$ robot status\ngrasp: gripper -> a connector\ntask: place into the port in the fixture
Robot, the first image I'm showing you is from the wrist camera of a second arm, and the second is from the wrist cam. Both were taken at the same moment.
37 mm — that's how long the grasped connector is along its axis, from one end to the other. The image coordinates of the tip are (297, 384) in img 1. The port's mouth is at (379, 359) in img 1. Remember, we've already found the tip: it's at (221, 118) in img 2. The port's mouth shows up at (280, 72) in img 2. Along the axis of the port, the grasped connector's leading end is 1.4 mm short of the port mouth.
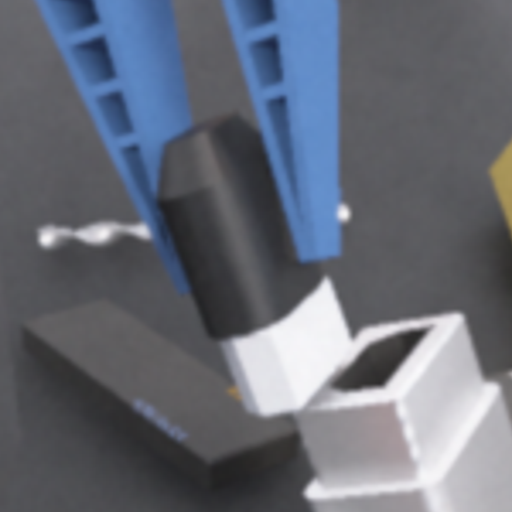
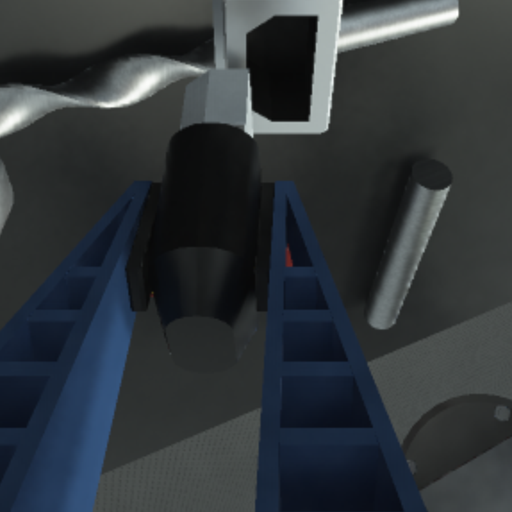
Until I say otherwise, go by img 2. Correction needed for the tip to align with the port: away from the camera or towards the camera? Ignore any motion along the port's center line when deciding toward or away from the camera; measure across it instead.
Towards
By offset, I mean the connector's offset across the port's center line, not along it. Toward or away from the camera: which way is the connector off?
Away from the camera
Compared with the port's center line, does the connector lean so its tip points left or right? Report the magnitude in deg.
Right, 2 degrees
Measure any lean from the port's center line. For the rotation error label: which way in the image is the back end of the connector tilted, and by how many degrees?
Left, 2°
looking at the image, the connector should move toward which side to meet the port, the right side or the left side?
the right side
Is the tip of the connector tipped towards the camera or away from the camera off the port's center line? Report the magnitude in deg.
Away, 1 degree
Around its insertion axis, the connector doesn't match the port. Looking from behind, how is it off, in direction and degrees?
Counter-clockwise by 3°
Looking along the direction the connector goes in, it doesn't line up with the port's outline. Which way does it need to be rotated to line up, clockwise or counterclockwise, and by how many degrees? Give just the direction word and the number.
clockwise 3
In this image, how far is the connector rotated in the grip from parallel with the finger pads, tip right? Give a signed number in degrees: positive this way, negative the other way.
-1
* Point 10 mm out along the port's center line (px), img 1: (357, 293)
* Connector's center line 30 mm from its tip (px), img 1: (220, 177)
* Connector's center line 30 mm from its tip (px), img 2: (206, 292)
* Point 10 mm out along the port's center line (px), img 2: (282, 122)
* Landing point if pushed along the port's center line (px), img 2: (222, 112)
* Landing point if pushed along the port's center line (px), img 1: (300, 393)
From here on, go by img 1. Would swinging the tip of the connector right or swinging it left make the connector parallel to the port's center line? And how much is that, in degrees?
Left, 1 degree
